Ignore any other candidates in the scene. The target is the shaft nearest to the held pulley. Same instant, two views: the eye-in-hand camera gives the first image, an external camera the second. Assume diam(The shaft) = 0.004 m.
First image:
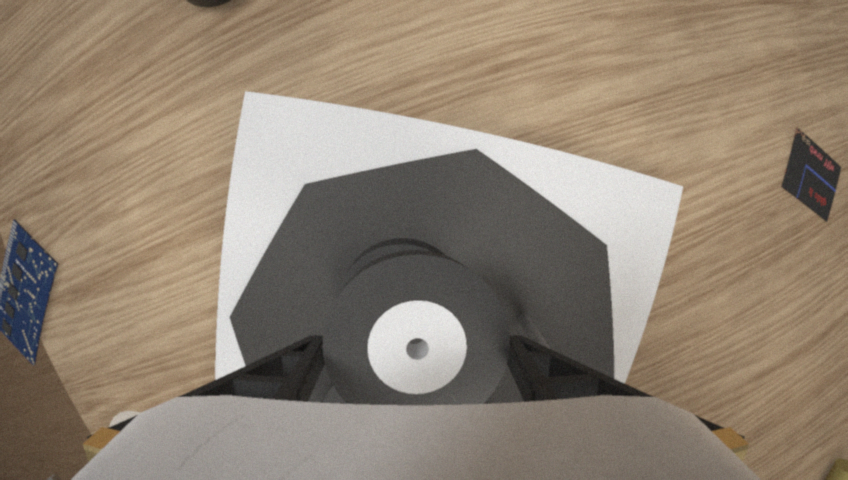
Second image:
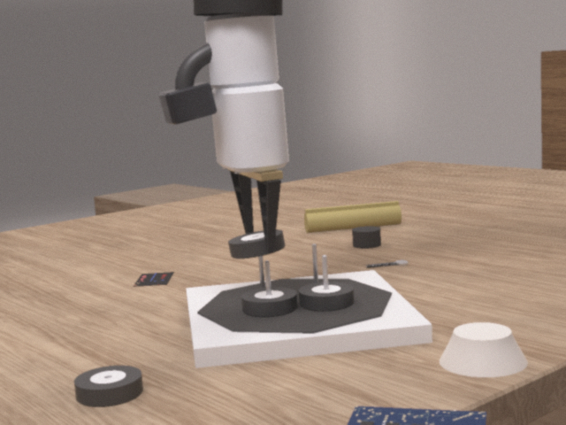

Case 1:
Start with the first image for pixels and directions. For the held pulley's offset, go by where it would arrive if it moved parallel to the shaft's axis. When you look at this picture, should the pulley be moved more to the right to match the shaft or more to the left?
left

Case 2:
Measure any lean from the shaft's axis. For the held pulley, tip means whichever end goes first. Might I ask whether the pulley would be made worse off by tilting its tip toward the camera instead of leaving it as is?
No

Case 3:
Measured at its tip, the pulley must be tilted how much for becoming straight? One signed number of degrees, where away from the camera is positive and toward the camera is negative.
-7°

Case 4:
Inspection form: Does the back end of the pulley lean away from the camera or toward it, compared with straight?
The back end leans 7° toward the camera.

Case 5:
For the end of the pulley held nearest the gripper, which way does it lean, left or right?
right

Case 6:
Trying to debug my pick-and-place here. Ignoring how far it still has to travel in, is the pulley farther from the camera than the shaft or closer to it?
Closer

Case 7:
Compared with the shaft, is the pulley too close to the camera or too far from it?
Too close
